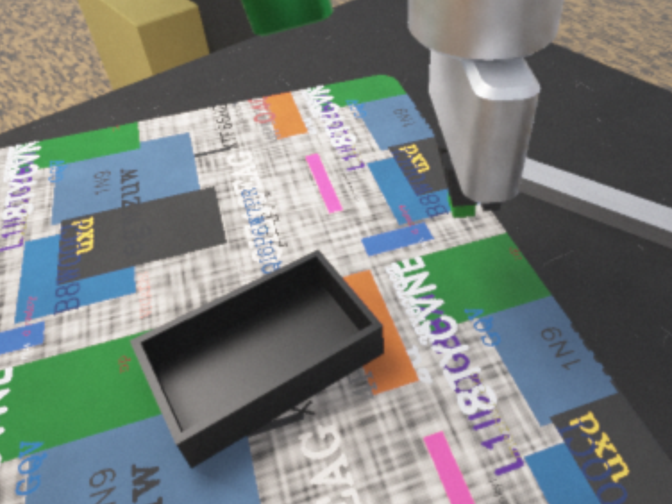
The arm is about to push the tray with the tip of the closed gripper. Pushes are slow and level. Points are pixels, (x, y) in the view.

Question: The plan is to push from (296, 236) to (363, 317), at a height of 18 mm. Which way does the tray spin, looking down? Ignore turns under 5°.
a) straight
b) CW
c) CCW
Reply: b
